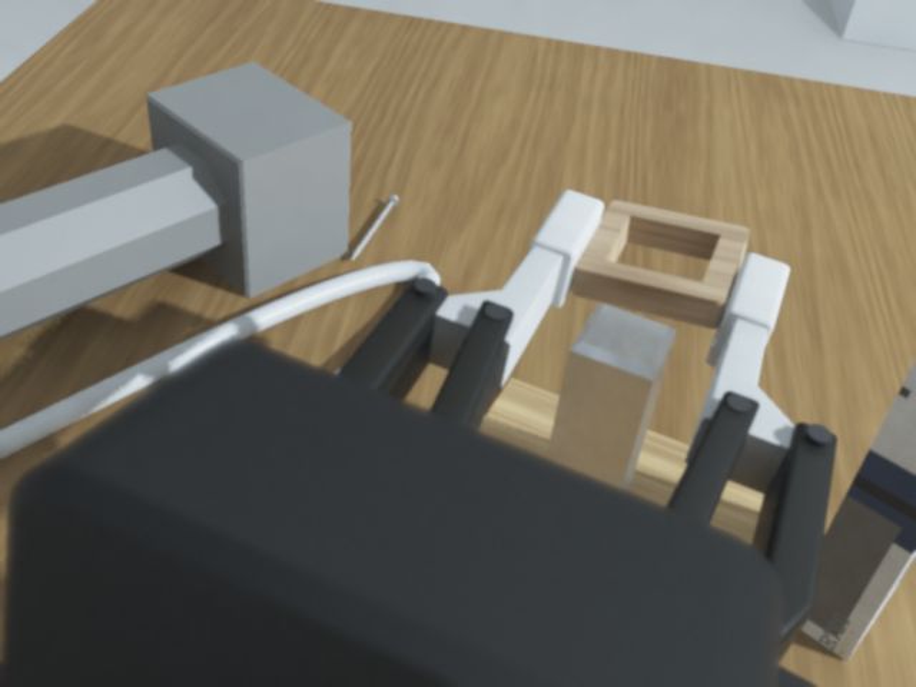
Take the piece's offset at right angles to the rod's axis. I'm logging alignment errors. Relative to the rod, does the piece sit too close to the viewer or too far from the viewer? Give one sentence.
It sits too far from the viewer.
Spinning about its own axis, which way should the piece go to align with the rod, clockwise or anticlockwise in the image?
It should go clockwise.
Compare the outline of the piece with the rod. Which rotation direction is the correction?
Clockwise
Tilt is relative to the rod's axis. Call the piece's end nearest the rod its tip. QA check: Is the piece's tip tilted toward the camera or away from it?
The tip is tilted 2.0° toward the camera.
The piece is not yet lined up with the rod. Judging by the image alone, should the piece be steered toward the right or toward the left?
Toward the left
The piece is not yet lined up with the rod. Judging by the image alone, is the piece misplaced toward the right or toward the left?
Toward the right
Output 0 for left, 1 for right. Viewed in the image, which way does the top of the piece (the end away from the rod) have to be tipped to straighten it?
1
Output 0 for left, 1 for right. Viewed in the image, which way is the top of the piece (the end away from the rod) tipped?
0
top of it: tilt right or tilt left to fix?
right
